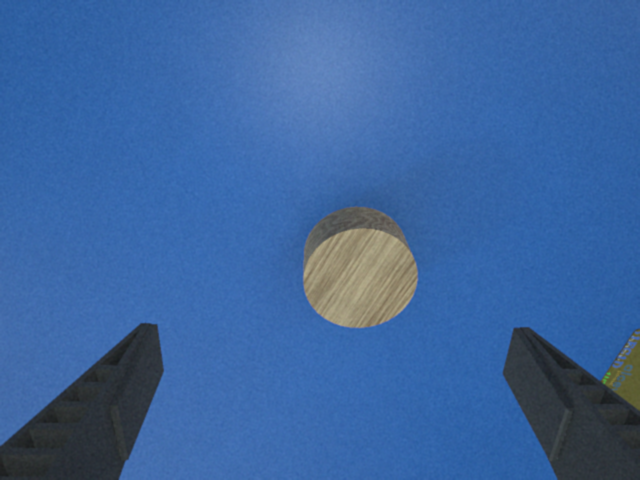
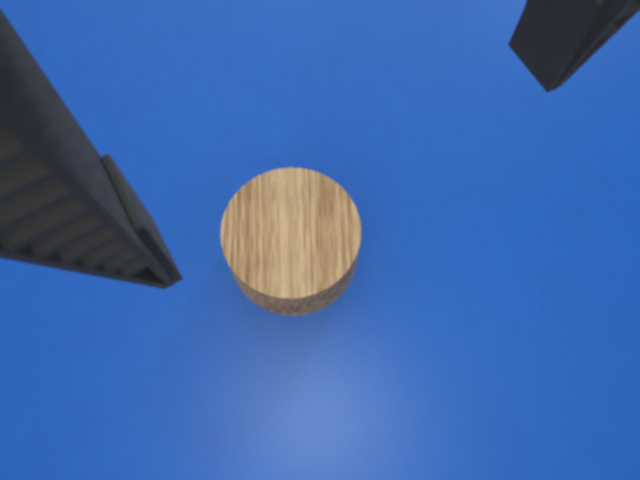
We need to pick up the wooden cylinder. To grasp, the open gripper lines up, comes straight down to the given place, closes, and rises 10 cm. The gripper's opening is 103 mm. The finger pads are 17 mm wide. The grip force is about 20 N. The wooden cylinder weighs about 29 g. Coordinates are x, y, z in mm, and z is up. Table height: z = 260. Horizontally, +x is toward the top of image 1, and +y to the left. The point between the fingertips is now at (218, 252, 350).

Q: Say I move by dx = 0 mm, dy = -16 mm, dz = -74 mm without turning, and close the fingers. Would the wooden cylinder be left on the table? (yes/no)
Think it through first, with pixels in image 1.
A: Open fingertips: (246, 239) and (479, 243)
Their height above the table: 16 mm
Way in: clear.
The fingers overlap it by 9 mm from their tips.
Width at the pads: 47 mm
Once gripped, the pads press on it about 15° from head-on.
Weight: about 29 g
Center of mass: (357, 267), 15 mm horizontally from the middle of where it's gripped
The pads can hold that.
Answer: no

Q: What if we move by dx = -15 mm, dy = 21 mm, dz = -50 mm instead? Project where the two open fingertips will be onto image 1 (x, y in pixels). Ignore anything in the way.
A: (148, 300) and (404, 303)

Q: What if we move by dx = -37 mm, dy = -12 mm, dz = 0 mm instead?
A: (215, 438) and (525, 438)

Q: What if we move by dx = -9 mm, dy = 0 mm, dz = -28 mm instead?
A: (187, 316) and (473, 319)
